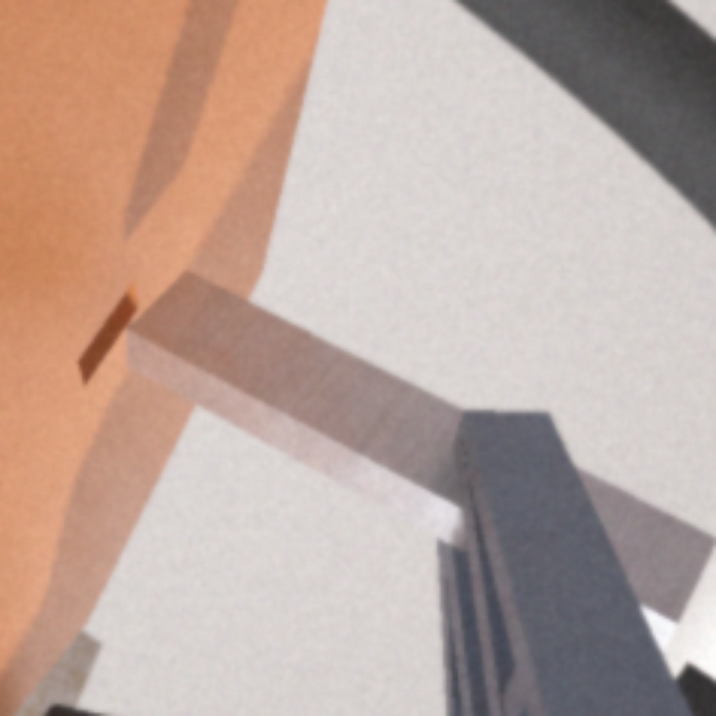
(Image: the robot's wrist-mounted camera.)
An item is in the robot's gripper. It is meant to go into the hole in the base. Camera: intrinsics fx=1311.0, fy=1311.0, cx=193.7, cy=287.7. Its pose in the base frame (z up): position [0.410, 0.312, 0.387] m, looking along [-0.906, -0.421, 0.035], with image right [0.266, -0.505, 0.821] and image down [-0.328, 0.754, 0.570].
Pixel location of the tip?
(156, 317)
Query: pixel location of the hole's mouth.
(109, 333)
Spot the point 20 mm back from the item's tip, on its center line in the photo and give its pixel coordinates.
(409, 450)
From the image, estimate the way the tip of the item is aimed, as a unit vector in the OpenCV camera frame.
[-0.83, -0.42, 0.38]
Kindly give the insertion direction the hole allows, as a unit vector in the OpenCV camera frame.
[-0.86, -0.41, 0.29]
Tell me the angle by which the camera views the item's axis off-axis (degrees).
67
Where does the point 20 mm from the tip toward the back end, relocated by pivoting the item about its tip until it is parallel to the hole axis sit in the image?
(416, 445)
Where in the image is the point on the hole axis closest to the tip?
(145, 352)
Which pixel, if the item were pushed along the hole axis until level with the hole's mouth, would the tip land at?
(119, 299)
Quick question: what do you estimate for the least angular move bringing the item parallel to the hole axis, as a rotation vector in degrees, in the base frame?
[3, -4, -1]
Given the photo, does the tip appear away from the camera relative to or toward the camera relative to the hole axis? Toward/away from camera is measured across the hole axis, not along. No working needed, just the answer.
Toward
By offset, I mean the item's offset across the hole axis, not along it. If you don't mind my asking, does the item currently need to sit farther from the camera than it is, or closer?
farther
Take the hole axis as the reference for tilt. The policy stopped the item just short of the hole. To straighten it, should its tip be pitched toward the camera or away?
Its tip should be pitched toward the camera.
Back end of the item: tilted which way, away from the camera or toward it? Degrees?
Toward the camera, 5°
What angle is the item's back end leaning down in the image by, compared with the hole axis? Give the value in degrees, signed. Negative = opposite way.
+1
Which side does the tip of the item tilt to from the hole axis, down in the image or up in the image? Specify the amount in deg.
1° up
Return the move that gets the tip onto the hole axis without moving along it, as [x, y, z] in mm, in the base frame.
[-2.1, 1.8, 0.8]
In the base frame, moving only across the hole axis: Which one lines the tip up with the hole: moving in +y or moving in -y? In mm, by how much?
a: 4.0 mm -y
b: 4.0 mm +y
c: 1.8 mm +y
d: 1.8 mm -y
c
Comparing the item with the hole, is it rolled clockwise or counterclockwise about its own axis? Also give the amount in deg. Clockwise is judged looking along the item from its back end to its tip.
15° clockwise
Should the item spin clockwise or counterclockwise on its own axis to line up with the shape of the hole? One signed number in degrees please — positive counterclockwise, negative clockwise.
+15
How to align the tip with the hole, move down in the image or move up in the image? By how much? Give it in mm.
2.5 mm down
